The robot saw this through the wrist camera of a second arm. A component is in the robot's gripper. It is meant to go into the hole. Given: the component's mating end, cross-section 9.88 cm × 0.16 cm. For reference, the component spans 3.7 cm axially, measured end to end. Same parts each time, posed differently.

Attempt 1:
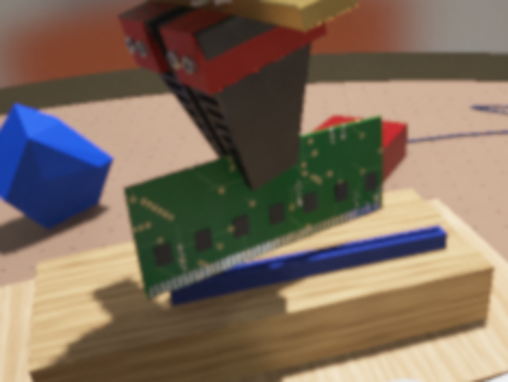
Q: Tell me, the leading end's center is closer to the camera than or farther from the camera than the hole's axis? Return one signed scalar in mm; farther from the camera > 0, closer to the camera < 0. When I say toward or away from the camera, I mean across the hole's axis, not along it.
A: -6.3

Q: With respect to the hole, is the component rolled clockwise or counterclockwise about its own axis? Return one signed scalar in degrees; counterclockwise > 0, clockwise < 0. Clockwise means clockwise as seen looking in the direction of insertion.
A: 20

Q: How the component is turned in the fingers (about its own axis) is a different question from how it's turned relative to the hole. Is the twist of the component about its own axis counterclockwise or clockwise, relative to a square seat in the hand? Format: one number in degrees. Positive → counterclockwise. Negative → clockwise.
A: 0

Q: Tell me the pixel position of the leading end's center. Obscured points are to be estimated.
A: (276, 248)

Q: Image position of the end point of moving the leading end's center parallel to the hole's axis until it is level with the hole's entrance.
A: (277, 265)

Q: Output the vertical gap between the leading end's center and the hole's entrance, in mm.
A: 6.6 mm

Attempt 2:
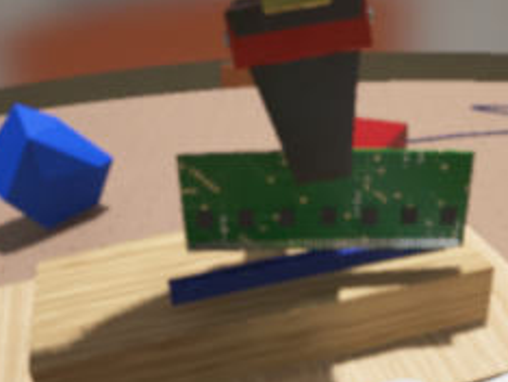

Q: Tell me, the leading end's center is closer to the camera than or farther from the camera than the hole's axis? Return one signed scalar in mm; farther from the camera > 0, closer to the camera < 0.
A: -0.5

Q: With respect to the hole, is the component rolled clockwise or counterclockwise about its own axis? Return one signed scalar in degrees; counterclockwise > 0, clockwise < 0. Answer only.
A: -16

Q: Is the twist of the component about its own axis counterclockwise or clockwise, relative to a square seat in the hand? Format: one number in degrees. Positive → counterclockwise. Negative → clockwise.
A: -1

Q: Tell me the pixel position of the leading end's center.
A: (326, 248)

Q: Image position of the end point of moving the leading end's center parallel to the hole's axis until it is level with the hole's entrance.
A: (326, 253)

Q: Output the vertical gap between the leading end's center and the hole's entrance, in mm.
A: 2.2 mm

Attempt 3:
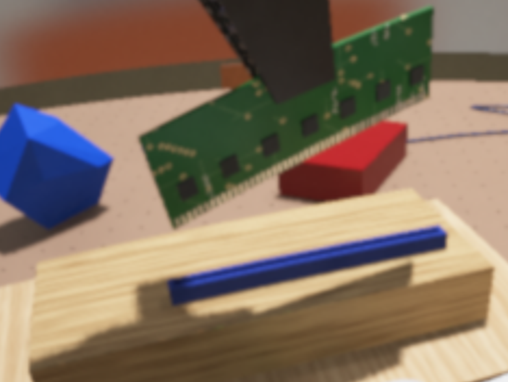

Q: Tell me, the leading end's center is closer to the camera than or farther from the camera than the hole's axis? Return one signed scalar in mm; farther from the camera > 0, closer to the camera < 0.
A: -5.2

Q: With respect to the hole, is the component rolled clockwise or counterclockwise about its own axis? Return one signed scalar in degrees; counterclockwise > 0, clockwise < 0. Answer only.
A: 15

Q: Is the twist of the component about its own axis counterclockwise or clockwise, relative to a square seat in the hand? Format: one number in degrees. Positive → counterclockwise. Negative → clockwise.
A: 12

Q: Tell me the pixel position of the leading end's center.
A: (309, 155)

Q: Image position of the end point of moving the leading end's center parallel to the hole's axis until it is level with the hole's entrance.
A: (314, 261)

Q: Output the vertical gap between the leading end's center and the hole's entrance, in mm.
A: 39.5 mm

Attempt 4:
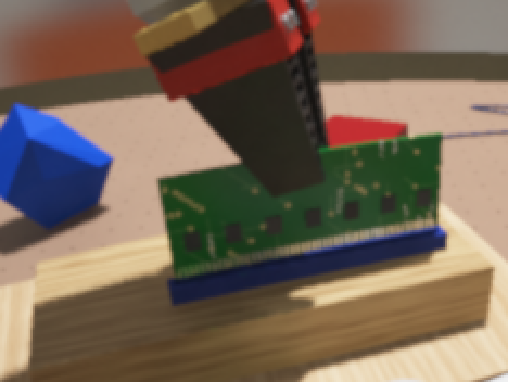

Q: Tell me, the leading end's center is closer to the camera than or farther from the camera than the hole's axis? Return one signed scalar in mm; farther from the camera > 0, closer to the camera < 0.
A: 0.3

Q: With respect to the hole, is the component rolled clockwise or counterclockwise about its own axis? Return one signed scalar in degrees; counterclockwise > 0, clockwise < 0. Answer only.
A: 0

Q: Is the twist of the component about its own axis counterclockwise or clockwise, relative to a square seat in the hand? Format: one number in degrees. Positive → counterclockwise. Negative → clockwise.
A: 26

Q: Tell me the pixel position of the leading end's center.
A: (312, 249)

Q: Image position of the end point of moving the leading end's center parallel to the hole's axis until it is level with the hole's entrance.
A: (312, 253)

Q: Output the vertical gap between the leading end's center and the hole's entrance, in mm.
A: 1.5 mm

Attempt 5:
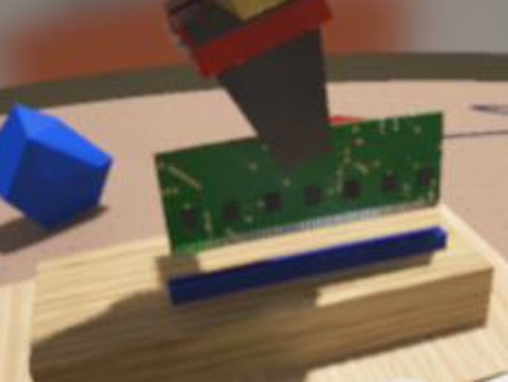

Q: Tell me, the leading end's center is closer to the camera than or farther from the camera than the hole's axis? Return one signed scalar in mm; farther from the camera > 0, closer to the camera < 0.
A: 0.0

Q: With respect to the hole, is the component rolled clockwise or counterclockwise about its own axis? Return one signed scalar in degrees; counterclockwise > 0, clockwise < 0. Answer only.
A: 0

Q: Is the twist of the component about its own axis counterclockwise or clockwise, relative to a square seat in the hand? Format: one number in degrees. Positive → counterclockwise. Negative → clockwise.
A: 0

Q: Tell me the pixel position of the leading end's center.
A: (311, 229)

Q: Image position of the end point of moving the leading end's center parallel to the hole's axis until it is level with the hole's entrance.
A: (312, 253)

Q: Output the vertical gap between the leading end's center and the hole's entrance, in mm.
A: 9.9 mm

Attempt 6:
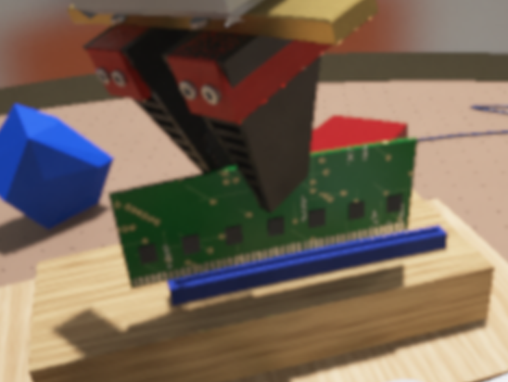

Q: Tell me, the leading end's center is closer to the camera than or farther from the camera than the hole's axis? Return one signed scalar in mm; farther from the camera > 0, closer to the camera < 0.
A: -9.5

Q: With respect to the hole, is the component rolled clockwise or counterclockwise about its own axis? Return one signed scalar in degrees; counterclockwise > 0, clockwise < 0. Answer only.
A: 1

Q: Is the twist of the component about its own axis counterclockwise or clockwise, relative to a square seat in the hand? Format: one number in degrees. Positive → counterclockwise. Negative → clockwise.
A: -31

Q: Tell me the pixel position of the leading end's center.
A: (274, 256)

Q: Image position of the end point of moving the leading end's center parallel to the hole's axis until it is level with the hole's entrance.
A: (275, 270)

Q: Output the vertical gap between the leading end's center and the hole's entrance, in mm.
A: 5.6 mm

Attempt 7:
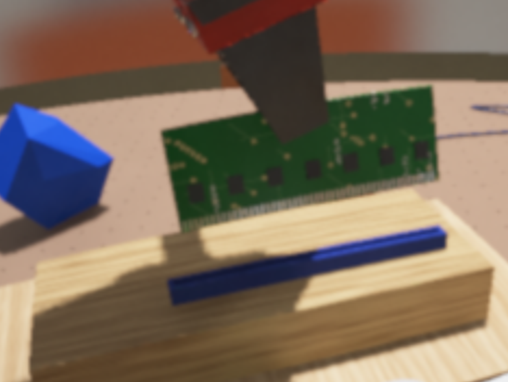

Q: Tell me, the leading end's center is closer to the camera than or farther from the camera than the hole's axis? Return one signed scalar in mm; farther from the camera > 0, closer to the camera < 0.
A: 12.8

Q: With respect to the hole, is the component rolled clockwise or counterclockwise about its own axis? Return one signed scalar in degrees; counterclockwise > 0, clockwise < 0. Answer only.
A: -2

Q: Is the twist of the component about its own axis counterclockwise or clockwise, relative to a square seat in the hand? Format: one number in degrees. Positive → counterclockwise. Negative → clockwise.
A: -1

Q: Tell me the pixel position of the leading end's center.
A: (315, 203)

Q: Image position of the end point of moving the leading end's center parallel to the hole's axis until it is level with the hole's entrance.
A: (316, 236)

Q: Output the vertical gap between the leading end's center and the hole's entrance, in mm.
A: 13.3 mm

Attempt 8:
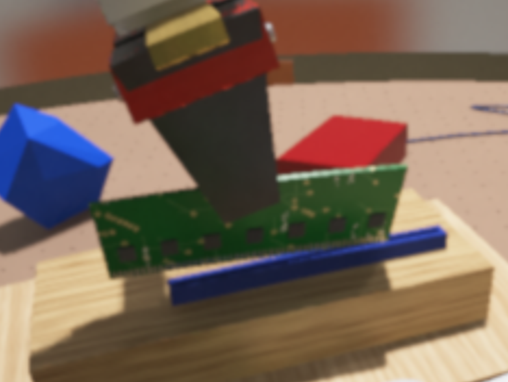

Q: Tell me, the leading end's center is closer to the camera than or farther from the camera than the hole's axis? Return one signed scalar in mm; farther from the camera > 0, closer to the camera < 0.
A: -5.8

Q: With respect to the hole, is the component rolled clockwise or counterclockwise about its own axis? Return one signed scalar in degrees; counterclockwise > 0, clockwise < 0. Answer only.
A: -4

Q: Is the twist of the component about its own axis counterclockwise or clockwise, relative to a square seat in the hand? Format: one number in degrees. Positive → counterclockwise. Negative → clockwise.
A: -1

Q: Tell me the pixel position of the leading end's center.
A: (251, 257)

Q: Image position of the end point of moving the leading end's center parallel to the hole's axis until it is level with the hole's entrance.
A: (252, 267)

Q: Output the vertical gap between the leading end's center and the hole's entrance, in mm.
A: 3.8 mm
